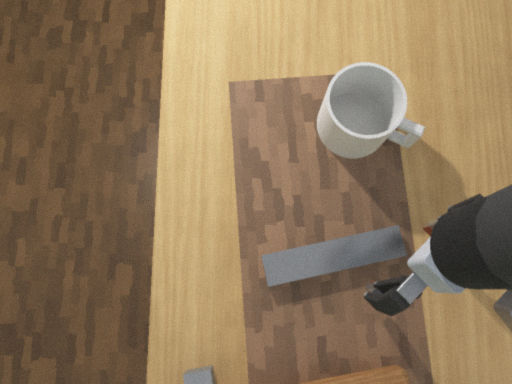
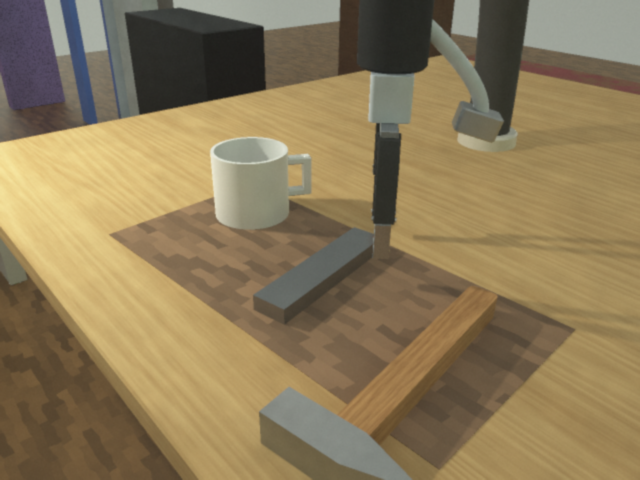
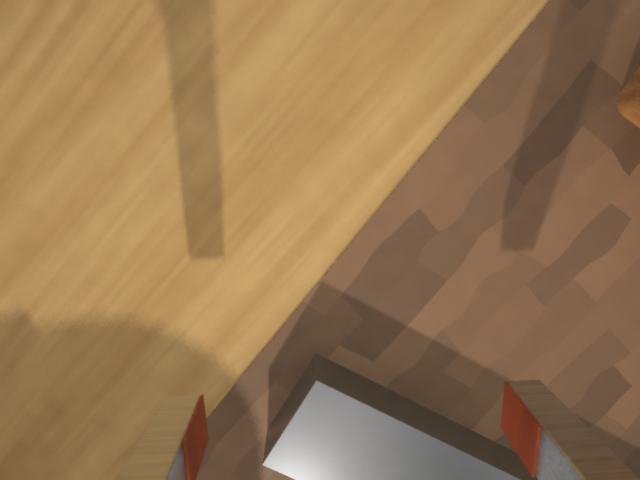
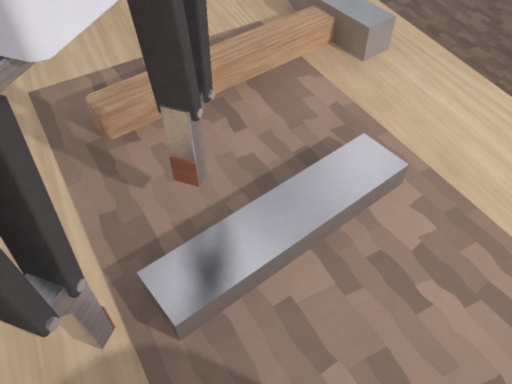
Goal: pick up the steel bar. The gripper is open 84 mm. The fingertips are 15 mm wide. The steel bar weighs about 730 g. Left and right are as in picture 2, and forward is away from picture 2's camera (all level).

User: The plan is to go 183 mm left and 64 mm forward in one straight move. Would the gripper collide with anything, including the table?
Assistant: Yes.
